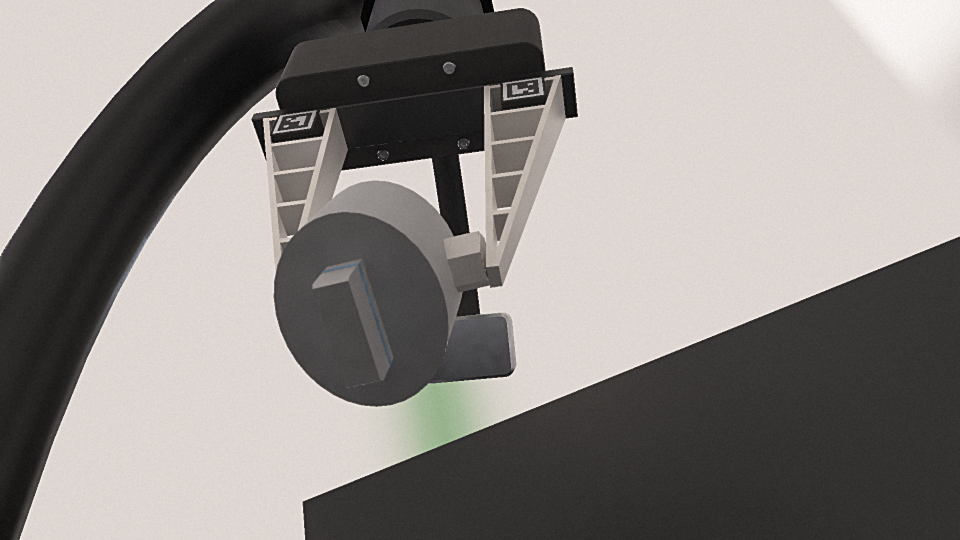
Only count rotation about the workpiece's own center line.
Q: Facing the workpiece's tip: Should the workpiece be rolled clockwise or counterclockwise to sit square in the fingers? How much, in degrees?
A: Clockwise, 6 degrees
